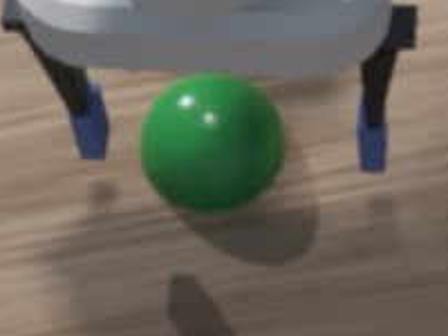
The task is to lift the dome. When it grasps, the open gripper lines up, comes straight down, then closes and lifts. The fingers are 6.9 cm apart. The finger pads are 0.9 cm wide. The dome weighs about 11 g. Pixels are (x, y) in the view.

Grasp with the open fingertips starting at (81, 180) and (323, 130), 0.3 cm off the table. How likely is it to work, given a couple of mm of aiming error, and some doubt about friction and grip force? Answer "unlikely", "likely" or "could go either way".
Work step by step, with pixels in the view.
Way in: clear.
The fingers overlap it by 1.8 cm from their tips.
Width at the pads: 4.0 cm
Once gripped, the pads press on it about 15° from head-on.
Weight: about 11 g
Center of mass: (210, 132), 0.4 cm horizontally from the middle of where it's gripped
The pads can hold that.
Answer: likely
